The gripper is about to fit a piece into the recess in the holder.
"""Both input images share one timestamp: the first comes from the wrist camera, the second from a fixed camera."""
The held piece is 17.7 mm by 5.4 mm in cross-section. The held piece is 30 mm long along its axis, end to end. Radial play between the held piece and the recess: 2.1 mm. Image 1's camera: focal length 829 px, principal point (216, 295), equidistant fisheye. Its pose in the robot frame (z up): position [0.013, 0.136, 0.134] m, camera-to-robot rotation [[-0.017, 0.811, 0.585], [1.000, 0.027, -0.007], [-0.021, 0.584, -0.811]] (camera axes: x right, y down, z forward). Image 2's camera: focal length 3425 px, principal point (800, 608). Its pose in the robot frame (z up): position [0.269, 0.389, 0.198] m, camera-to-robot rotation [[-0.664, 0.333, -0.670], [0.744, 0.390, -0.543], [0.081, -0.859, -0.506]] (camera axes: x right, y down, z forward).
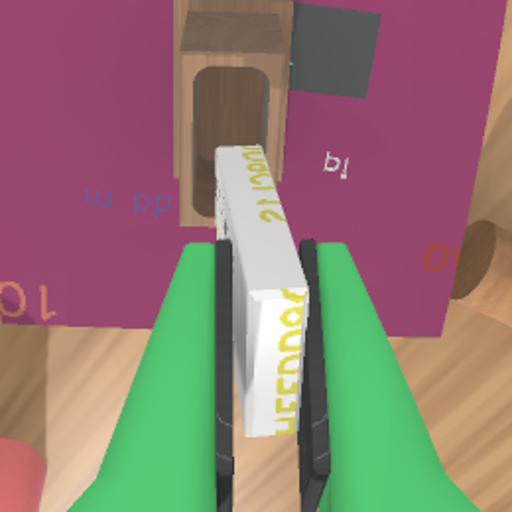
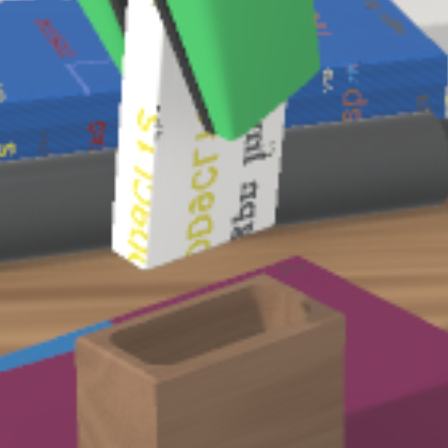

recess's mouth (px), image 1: (229, 145)
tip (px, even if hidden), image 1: (237, 210)
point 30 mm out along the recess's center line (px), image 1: (226, 276)
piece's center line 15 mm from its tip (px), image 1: (254, 280)
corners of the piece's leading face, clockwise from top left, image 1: (219, 148), (256, 147), (254, 266), (220, 268)
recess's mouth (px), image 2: (212, 324)
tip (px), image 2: (193, 240)
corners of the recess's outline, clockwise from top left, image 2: (98, 337), (262, 280), (322, 311), (158, 370)
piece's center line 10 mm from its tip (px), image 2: (200, 154)
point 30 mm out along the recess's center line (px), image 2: (210, 55)
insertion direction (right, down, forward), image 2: [-0.08, 0.86, 0.51]
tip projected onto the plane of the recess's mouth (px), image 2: (194, 337)
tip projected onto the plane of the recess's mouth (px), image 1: (237, 168)

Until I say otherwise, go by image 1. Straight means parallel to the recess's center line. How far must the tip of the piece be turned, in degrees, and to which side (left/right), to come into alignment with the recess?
7 degrees, right

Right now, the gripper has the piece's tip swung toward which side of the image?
Left

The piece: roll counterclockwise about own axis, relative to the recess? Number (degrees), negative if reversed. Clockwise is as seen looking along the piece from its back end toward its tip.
2

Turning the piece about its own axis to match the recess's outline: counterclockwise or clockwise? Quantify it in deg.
2° clockwise

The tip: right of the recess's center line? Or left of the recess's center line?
right

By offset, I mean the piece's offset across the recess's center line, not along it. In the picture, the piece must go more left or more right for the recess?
More left

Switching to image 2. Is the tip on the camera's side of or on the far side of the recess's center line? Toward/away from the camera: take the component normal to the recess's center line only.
camera's side

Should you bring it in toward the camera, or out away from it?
Out away from it
